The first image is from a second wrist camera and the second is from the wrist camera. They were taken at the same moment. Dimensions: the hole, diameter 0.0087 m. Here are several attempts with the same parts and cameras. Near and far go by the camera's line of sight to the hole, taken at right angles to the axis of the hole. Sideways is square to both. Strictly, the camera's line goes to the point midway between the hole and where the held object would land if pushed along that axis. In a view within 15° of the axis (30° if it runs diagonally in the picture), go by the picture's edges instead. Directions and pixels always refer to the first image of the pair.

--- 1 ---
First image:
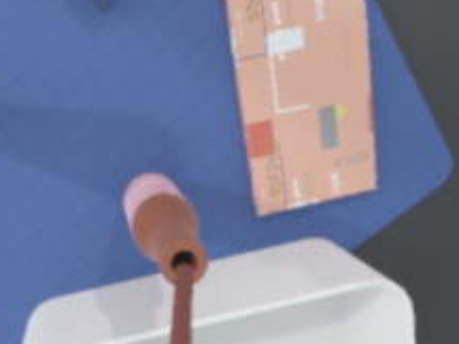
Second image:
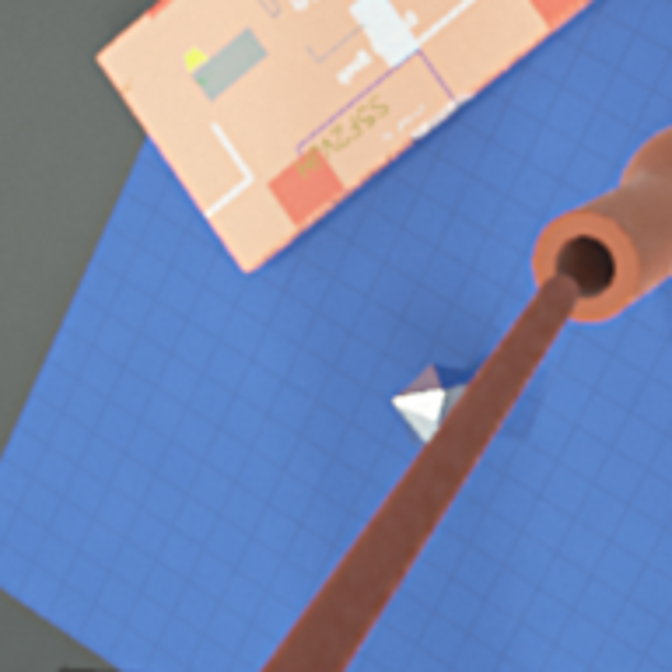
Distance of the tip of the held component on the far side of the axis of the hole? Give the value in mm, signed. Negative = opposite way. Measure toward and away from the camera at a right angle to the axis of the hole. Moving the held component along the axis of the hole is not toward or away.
-0.8
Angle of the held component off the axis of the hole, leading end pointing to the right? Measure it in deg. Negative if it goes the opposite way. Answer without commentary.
10
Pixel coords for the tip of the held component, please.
(184, 272)

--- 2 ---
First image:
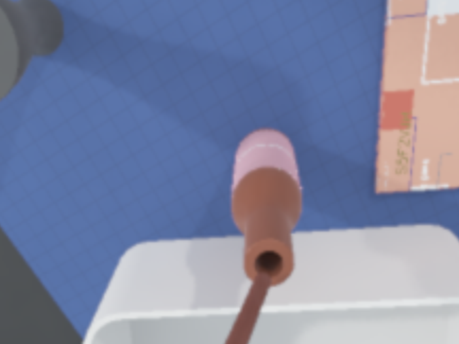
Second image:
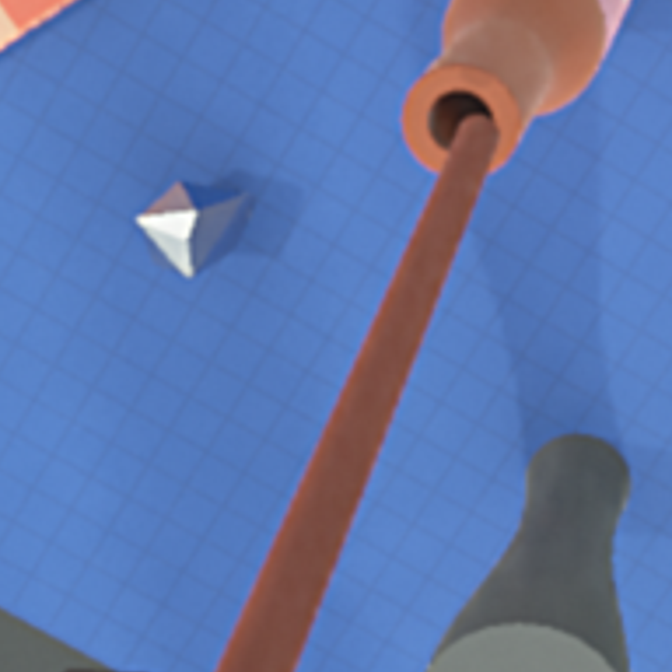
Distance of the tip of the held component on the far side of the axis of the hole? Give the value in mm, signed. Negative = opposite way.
2.8
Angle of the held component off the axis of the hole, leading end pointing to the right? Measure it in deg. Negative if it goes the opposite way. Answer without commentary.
8
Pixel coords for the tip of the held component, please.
(262, 281)

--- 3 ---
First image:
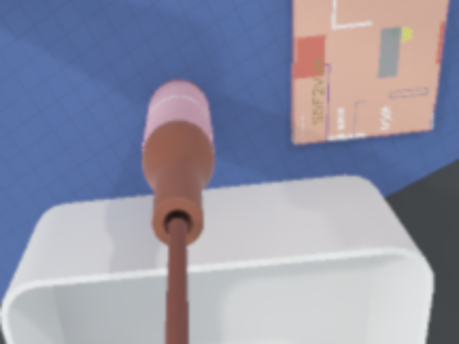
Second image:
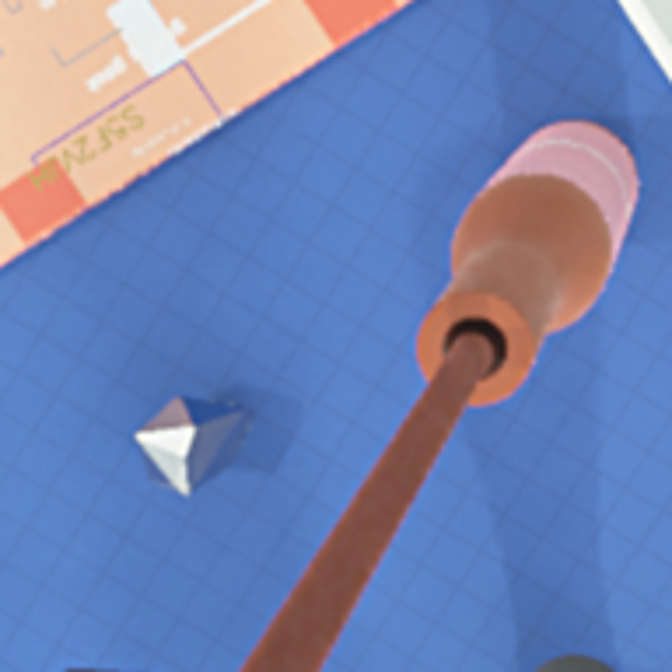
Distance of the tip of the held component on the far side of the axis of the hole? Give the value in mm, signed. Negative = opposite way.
0.0
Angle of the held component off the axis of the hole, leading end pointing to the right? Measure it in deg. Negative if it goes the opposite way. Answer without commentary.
0
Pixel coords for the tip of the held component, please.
(177, 227)

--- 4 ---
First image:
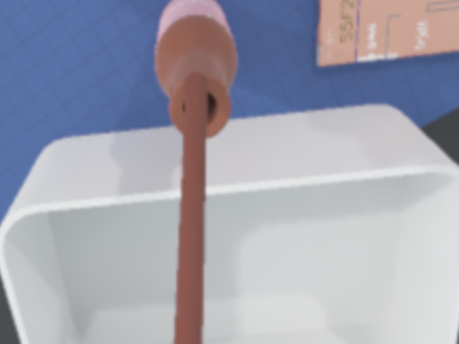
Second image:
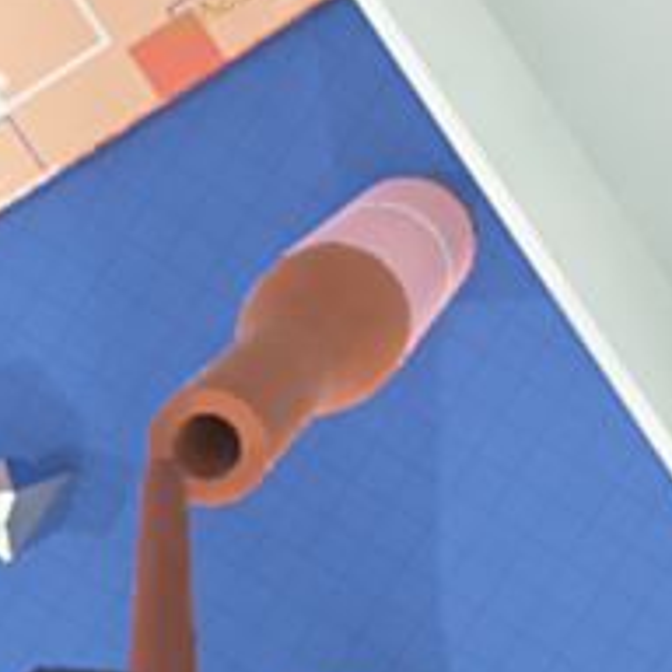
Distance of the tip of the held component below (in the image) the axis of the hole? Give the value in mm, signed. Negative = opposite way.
-6.3
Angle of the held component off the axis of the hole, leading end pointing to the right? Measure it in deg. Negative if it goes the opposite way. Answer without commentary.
2
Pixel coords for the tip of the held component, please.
(196, 82)

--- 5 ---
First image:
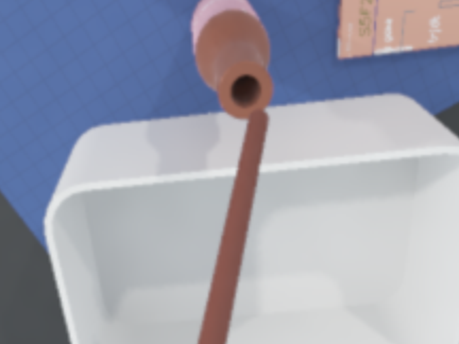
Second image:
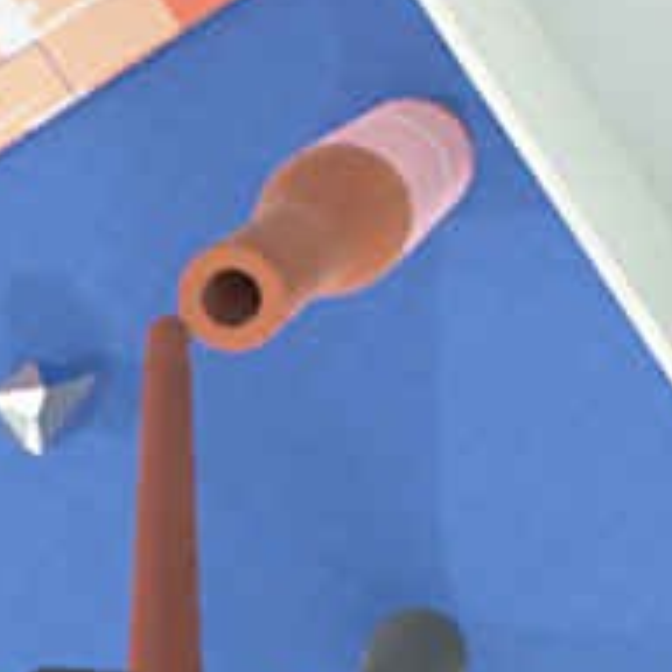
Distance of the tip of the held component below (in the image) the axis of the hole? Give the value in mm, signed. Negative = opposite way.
0.9
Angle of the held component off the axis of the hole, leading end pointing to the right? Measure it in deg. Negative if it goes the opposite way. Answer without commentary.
11
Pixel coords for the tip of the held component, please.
(258, 119)

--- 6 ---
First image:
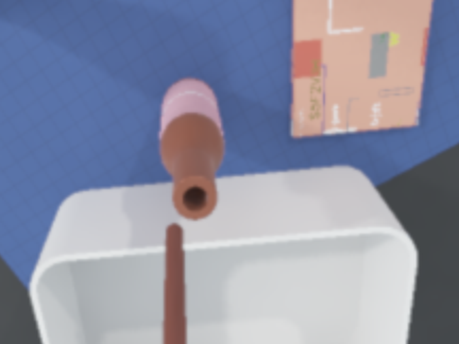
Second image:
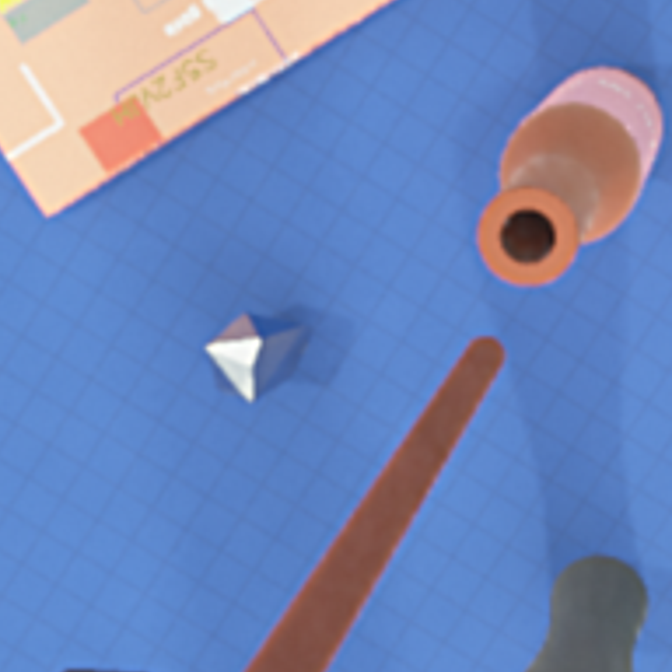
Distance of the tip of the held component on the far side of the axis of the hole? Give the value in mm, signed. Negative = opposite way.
-4.1
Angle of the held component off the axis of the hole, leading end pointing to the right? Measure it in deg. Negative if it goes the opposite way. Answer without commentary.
0
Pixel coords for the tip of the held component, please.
(174, 231)
